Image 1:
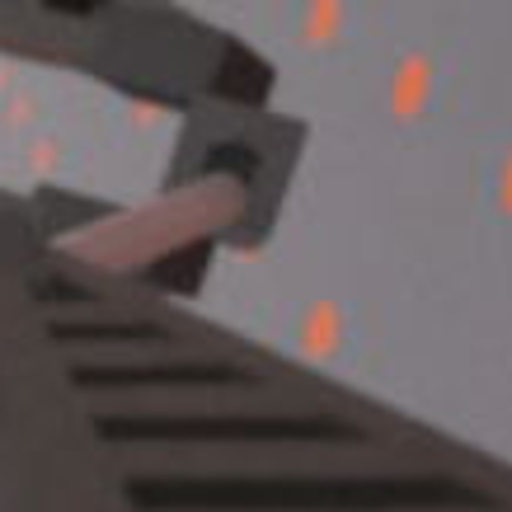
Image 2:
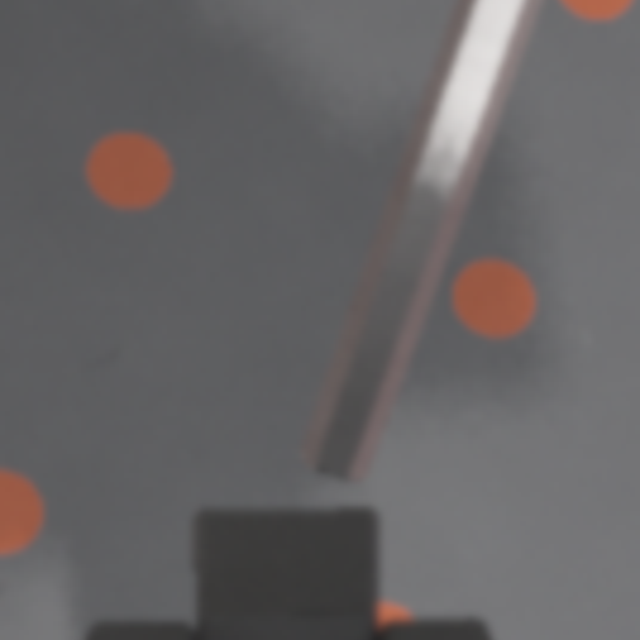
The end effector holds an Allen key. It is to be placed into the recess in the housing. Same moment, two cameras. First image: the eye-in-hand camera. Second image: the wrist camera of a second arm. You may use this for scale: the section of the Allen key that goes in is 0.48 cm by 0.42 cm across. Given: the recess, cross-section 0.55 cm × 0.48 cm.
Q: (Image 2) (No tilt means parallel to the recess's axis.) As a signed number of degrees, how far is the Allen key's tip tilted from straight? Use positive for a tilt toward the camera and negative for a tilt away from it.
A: -18.7°

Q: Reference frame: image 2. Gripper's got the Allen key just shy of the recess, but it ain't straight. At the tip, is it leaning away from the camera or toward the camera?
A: Away

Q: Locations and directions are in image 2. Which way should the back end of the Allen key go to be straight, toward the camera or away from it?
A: Away from the camera, by 18.7°.

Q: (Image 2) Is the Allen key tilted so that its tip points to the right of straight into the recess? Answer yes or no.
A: no

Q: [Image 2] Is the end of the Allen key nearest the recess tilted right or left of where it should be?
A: left

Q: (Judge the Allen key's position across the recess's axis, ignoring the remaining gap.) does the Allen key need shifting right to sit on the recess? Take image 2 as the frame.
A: no
